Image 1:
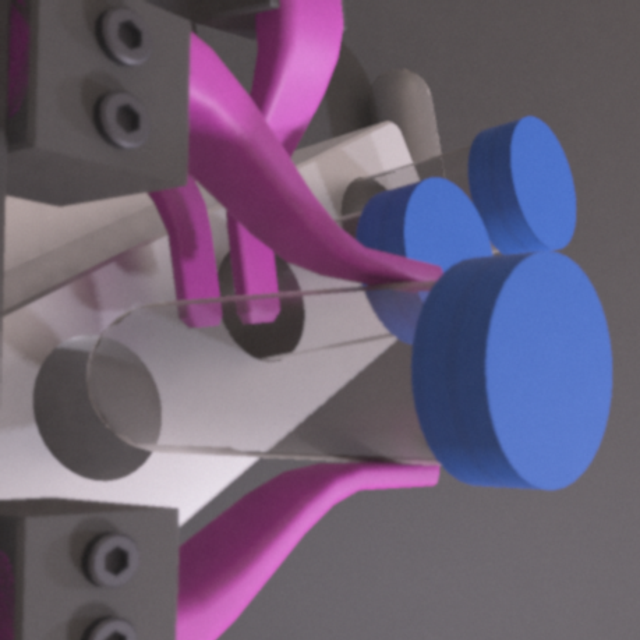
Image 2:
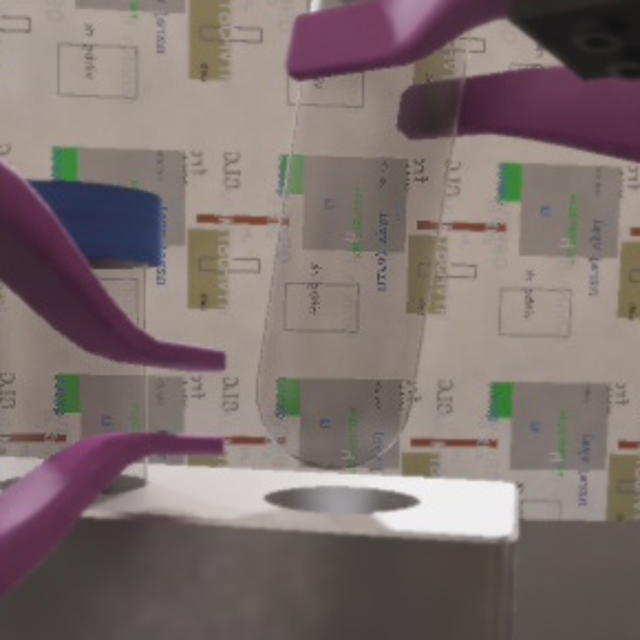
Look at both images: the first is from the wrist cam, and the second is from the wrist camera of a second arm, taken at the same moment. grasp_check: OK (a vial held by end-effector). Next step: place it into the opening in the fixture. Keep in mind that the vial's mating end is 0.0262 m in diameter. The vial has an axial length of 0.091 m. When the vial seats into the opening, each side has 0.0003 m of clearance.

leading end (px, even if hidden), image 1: (123, 378)
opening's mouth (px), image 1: (101, 407)
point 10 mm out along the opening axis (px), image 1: (139, 400)
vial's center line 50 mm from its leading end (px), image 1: (326, 375)
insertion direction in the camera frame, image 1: [-0.88, 0.12, 0.47]
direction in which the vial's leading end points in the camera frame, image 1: [-0.85, -0.01, 0.52]
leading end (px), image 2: (322, 467)
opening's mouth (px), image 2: (342, 498)
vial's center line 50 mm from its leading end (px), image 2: (369, 164)
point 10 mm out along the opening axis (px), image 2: (343, 440)
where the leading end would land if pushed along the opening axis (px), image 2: (321, 501)
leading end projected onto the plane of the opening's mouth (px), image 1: (102, 382)
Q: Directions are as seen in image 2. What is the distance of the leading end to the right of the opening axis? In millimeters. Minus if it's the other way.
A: -3.5
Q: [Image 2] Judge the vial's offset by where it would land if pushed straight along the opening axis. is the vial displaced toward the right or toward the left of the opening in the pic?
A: toward the left
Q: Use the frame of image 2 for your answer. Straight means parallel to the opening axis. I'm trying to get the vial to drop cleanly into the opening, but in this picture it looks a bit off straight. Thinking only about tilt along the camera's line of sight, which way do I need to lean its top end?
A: Toward the camera
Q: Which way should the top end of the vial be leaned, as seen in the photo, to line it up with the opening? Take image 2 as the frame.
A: Left
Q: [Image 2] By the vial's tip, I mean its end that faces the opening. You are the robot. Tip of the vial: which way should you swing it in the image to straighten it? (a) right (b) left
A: a
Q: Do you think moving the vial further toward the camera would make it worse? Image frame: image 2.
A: Yes
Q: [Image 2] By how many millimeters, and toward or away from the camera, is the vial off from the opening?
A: 3.1 mm toward the camera.
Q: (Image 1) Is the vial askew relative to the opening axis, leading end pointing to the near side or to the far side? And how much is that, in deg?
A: far side, 5.0°
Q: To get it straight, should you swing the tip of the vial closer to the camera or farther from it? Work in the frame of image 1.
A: closer
